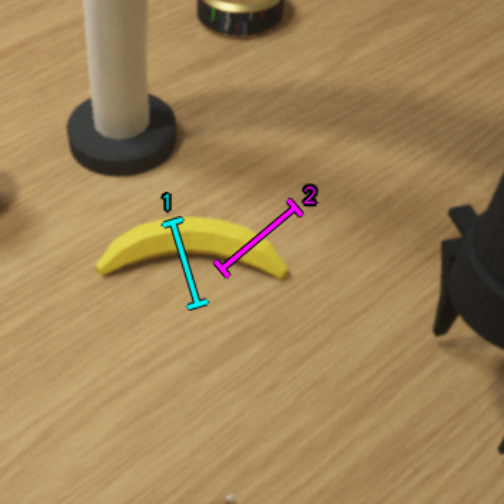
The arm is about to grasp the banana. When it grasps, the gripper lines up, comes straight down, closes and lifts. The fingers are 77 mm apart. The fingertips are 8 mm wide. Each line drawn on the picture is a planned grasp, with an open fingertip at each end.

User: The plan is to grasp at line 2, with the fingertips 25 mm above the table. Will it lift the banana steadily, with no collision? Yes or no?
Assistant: No
